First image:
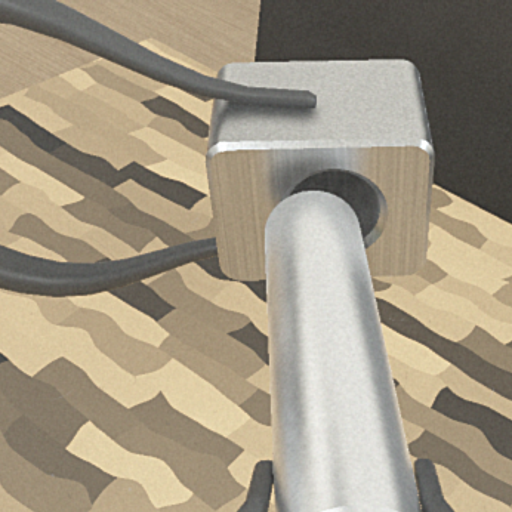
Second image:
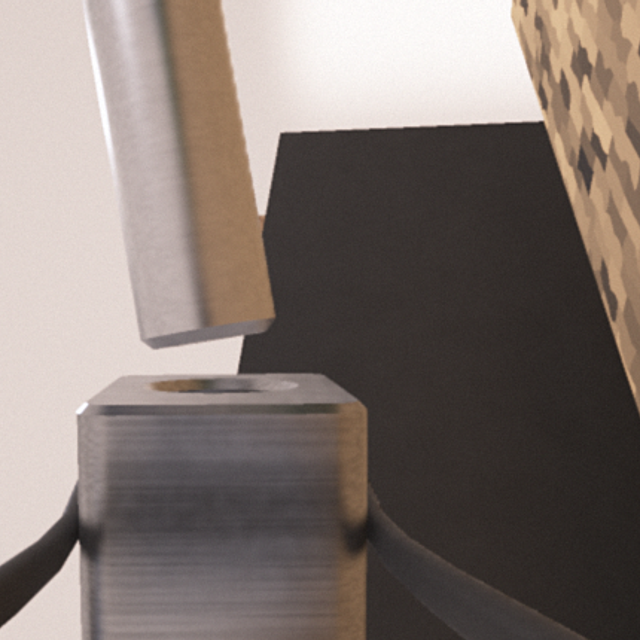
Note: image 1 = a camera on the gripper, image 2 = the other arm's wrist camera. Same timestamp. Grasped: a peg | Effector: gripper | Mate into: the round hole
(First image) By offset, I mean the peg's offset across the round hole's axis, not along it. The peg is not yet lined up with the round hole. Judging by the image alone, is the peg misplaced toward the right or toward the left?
Toward the left
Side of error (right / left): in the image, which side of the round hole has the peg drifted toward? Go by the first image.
Left
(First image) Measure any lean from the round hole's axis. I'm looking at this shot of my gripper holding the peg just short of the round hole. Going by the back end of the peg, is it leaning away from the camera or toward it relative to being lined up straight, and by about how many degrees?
Toward the camera, 9°
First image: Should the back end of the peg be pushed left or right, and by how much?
Left, 3°
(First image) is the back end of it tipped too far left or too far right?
right
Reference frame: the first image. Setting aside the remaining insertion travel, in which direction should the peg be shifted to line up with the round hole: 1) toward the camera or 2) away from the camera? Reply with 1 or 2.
2
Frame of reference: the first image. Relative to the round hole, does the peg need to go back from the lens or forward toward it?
Back from the lens, 1.6 mm.
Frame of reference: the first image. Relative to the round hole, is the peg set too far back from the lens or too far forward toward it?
Too far forward toward the lens, 1.6 mm.
